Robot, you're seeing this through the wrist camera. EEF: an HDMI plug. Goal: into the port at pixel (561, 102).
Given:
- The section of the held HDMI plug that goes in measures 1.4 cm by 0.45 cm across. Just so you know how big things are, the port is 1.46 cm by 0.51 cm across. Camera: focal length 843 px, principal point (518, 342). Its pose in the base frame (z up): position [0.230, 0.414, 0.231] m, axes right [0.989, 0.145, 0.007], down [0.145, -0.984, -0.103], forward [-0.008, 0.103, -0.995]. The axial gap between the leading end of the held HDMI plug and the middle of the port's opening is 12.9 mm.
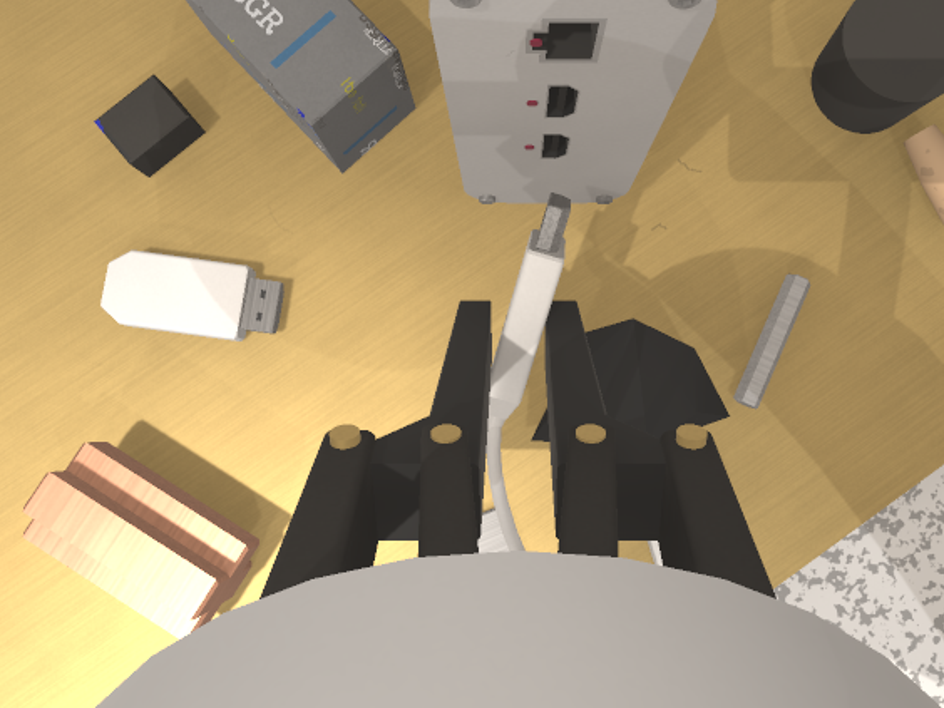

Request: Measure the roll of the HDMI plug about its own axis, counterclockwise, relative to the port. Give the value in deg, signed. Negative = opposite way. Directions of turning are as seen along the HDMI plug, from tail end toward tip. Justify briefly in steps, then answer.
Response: Across its tip, its midline runs from (549, 197) to (571, 204)
Matched to the port, that would run from (549, 197) to (571, 204)
So it's rolled about 0°
=> 0
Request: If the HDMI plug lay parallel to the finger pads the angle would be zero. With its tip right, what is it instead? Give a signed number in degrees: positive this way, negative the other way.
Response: 16
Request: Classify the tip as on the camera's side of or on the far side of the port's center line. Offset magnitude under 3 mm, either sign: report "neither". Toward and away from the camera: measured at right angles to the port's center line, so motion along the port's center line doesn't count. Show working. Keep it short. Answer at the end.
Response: Tip at (560, 201), port at (561, 102)
Gap along the axis ≈ 12.9 mm
Pushed straight in, it lands at (560, 138)
Its miss has a component of 36.2 px away from the camera
Scale that way ≈ 1.91 px/mm
Offset = 36.2 / 1.91 = 19.0 mm
=> Far side
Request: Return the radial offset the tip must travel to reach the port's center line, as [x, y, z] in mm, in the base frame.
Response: [-0.8, -0.1, 19.0]
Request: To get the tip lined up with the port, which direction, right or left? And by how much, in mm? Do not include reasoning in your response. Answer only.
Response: 0.4 mm right
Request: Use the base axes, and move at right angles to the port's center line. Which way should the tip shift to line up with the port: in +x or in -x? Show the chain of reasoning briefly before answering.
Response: Move right ≈ 0.4 mm, along [0.99, 0.15, 0.06]
Move away from the camera ≈ -19.0 mm, along [0.06, 0.01, -1.00]
x: 0.4 × 0.99 + -19.0 × 0.06 = -0.7 mm
=> -x
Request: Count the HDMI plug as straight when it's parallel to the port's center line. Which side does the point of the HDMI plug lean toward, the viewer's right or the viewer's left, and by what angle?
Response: The viewer's right, 17°
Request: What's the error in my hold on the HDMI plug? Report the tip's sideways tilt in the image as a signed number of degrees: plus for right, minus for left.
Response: 17°
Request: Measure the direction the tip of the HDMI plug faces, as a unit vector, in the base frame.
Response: [0.14, 0.89, 0.44]
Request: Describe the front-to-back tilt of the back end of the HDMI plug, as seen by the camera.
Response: Leaning away from the camera
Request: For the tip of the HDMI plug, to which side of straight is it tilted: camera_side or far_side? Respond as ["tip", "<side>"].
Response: ["tip", "camera_side"]
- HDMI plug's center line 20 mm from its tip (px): (532, 292)
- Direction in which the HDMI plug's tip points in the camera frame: [0.27, -0.90, -0.35]
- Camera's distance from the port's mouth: 15.7 cm
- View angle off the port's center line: 68°
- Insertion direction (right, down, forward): [0.00, -0.99, 0.10]
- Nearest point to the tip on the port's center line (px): (562, 172)
